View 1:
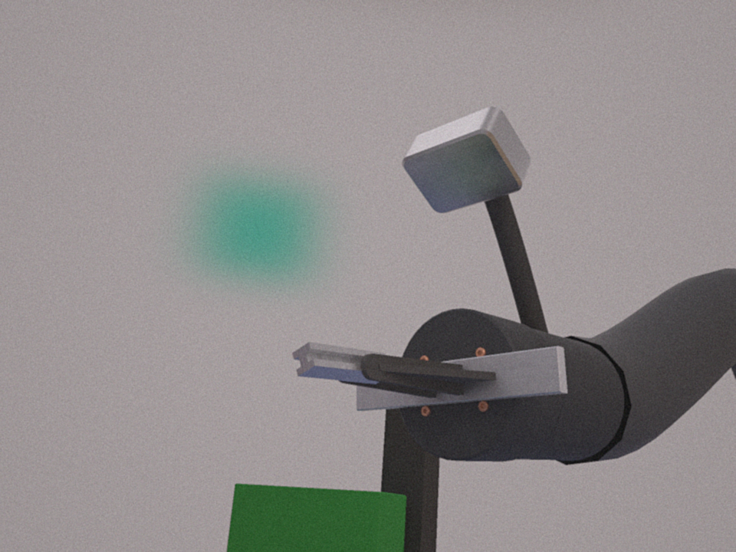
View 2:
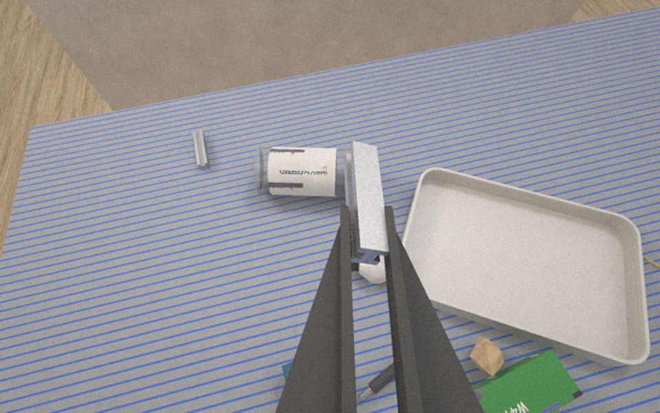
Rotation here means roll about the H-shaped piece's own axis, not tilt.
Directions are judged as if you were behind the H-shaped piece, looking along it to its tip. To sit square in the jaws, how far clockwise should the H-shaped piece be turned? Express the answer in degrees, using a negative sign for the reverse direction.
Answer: -19

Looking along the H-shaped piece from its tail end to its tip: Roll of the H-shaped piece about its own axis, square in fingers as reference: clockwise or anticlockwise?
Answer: Clockwise

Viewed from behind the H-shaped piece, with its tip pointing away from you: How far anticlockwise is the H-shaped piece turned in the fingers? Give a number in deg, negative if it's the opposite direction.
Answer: -19

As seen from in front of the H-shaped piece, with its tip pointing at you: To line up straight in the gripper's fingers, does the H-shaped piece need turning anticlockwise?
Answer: No
